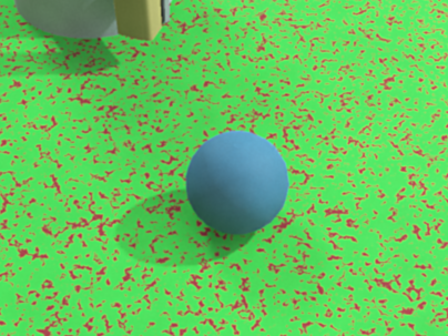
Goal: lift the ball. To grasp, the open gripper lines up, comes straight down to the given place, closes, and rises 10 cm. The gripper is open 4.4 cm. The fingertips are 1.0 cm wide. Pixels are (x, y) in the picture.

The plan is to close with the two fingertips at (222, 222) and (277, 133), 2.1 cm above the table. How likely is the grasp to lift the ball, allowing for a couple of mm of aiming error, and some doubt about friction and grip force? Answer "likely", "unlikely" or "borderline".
borderline
